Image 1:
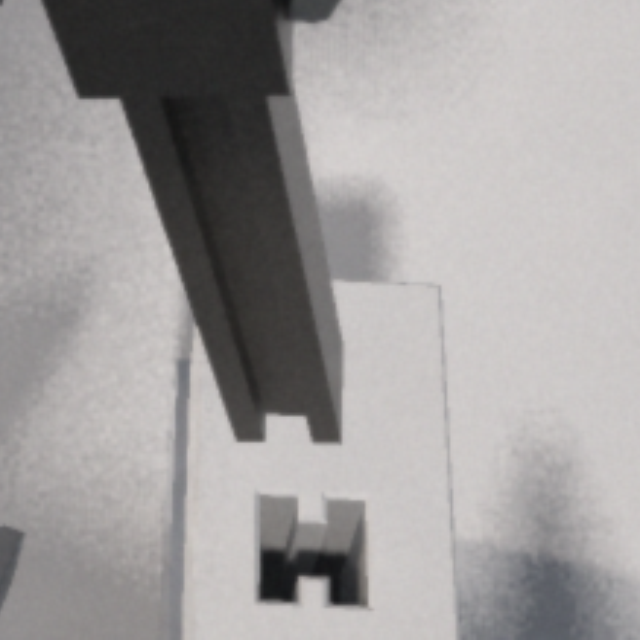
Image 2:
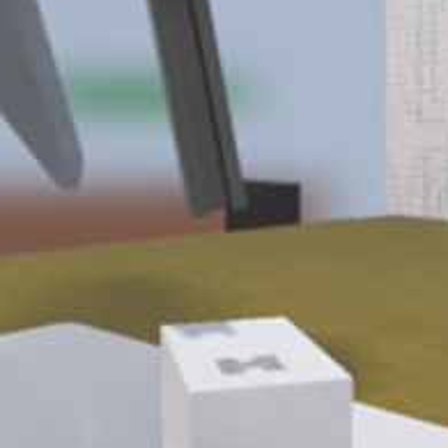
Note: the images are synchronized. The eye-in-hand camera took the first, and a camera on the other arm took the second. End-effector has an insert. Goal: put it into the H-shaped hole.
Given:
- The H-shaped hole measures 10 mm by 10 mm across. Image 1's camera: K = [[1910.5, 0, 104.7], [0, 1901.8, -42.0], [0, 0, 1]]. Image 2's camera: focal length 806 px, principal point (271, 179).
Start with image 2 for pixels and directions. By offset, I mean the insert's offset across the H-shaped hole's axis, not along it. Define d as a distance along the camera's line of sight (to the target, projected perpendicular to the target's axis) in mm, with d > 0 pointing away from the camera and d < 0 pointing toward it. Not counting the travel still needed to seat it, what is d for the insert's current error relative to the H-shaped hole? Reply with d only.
4

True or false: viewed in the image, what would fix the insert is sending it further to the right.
True

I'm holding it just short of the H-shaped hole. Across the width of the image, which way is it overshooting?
To the left.

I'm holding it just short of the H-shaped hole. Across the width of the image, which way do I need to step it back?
To the right.

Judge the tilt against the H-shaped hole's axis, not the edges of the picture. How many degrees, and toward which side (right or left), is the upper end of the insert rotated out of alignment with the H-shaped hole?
10° to the left

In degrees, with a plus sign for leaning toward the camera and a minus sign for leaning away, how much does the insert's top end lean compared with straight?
+4°
